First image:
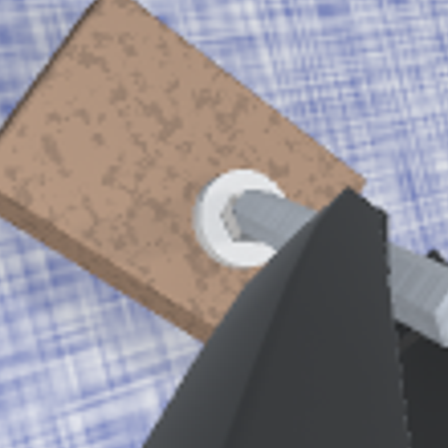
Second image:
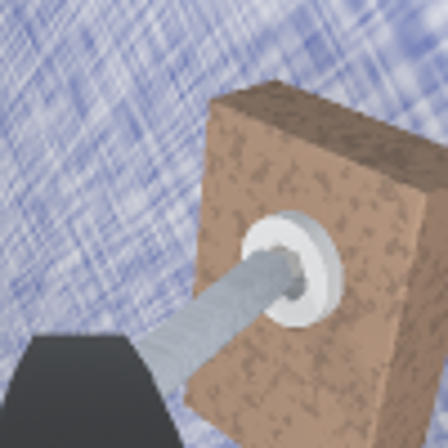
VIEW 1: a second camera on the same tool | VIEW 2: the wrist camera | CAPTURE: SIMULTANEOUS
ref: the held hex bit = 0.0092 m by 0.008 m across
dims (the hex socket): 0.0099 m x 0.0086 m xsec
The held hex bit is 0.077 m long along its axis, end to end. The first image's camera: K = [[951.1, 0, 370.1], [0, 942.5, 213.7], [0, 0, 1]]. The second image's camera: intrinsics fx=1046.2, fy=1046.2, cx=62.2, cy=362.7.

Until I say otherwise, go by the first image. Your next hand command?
Tilt the held hex bit's tail end 15 degrees up in the image and 12 degrees farther from the camera, pivoting on its tip. Shift the held hex bit 1 mm down in the image and 1 mm closer to the camera. Then push it straight in.
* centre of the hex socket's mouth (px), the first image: [246, 217]
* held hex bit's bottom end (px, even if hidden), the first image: [253, 210]
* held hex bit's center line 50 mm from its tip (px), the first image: [368, 266]
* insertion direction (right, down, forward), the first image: [-0.55, 0.13, 0.82]
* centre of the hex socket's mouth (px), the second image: [282, 273]
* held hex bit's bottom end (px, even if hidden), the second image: [270, 272]
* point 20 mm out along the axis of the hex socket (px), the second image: [191, 312]
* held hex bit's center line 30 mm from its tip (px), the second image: [178, 348]
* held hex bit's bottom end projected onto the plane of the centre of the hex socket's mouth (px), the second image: [276, 270]
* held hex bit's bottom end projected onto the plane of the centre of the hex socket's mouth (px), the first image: [250, 211]

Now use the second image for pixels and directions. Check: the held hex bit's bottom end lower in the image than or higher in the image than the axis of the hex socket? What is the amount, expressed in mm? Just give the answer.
higher, 1 mm
